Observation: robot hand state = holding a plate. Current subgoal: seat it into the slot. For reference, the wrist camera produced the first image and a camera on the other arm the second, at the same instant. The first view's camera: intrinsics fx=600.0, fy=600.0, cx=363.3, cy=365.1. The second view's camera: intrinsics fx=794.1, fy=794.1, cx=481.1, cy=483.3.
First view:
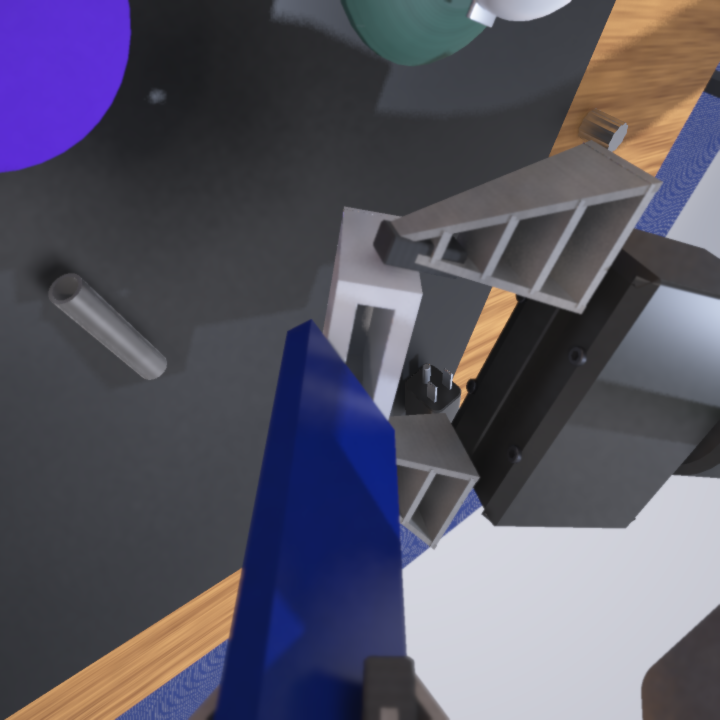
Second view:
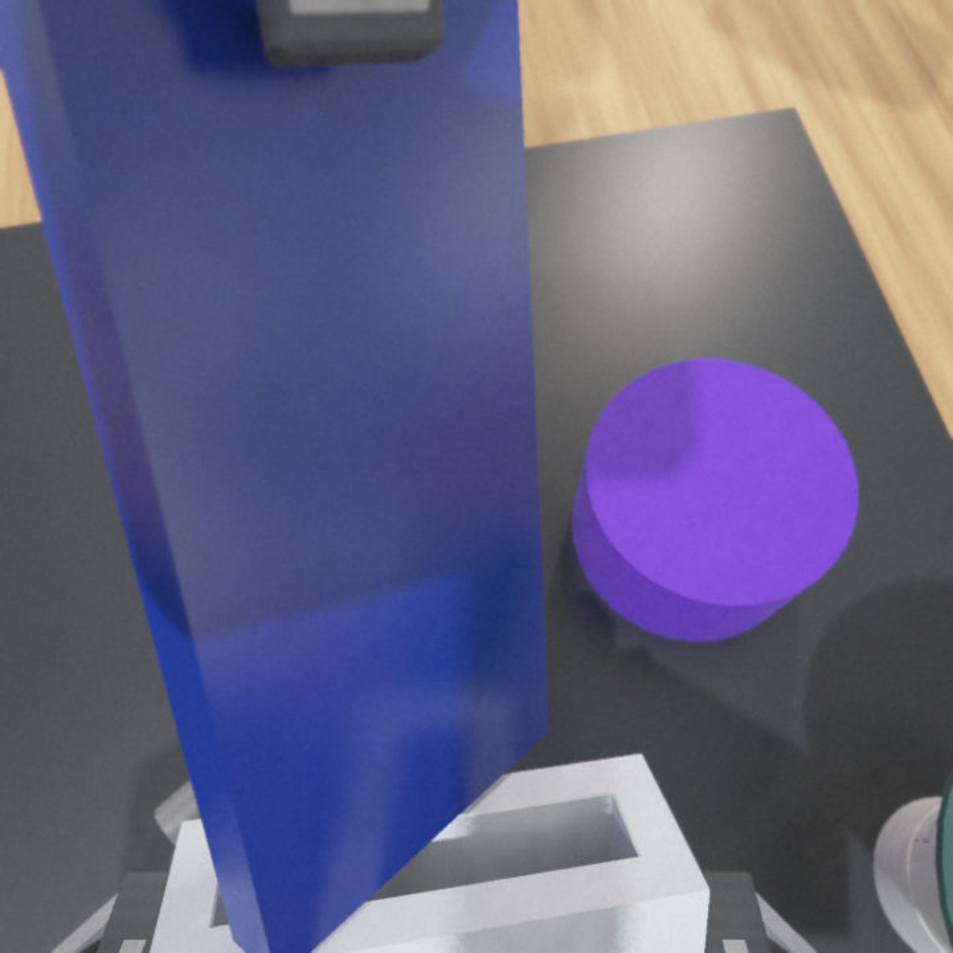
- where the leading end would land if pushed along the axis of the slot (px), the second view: x=413, y=828
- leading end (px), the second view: x=413, y=823
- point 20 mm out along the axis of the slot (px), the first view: x=359, y=438
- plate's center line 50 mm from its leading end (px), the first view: x=335, y=572
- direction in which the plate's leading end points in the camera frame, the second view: [0.07, 0.92, 0.38]
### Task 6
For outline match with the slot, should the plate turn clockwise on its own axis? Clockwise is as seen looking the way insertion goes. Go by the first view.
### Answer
yes
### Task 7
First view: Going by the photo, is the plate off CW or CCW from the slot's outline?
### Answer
It's off 40° CCW.
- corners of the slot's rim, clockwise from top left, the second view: x=224, y=852, x=612, y=792, x=639, y=855, x=211, y=925
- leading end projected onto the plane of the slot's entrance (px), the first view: x=344, y=381
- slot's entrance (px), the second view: x=428, y=853
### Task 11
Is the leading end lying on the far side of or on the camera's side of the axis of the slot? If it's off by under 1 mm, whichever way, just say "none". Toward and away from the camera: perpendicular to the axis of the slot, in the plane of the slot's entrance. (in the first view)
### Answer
none
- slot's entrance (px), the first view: x=360, y=379
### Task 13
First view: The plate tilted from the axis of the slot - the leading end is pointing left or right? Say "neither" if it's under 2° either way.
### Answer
neither
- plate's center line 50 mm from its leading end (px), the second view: x=347, y=323
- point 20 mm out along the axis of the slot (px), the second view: x=413, y=681
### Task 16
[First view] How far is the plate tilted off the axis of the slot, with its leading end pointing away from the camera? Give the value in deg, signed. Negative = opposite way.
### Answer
-1
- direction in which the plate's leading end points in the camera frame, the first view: [0.00, -0.60, 0.80]
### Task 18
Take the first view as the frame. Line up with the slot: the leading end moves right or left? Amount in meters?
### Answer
right, 0.0036 m
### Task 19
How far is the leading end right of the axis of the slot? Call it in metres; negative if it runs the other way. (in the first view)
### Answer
-0.0036
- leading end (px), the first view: x=344, y=383
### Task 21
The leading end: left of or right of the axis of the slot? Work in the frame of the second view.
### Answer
left
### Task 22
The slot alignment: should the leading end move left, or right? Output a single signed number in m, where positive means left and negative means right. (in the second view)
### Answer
-0.0012
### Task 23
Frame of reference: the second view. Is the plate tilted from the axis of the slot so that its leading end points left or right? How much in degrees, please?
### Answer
right, 1°
